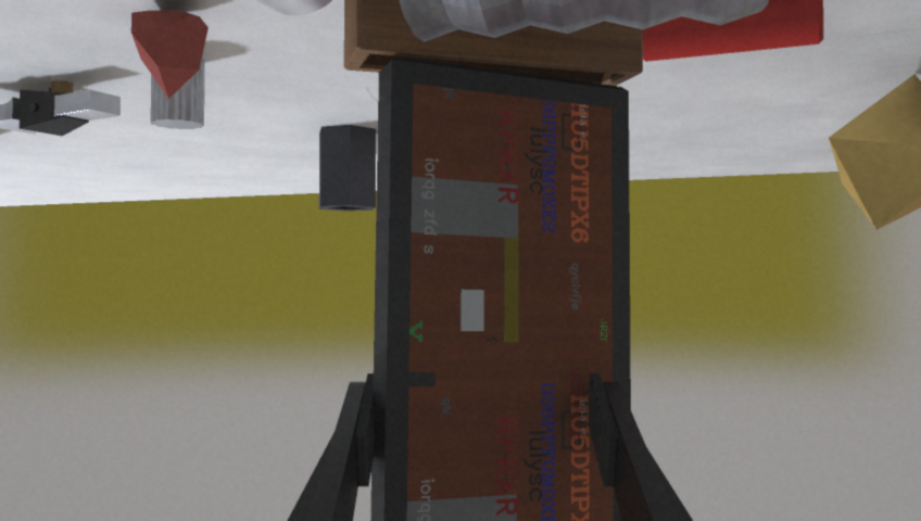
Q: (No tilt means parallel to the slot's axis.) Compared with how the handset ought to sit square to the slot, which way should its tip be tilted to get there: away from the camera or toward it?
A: Toward it
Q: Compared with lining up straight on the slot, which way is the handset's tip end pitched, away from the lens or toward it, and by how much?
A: Away from the lens, 3°
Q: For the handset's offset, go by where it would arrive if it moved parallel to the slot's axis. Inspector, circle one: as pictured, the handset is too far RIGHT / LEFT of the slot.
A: Right
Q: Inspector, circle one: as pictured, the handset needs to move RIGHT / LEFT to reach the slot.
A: Left
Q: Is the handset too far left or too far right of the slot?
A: right
